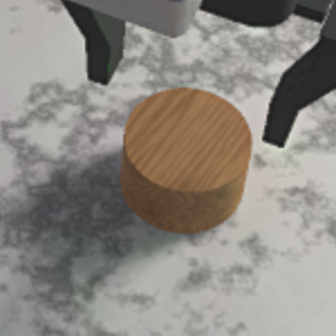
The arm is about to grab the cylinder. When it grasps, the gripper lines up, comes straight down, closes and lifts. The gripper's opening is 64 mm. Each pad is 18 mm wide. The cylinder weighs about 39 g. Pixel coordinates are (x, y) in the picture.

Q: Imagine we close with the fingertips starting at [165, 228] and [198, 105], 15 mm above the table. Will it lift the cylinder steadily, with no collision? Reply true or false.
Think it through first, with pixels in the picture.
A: Way in: clear.
The fingers overlap it by 15 mm from their tips.
Width at the pads: 51 mm
Once gripped, the pads press on it head-on.
Weight: about 39 g
Center of mass: [184, 160], 1 mm horizontally from the middle of where it's gripped
The pads can hold that.
Answer: true
